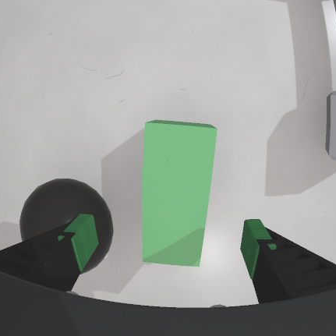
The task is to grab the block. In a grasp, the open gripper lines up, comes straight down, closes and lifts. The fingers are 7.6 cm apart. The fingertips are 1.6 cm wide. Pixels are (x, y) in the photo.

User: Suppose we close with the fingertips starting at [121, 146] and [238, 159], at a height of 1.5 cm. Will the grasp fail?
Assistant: No.
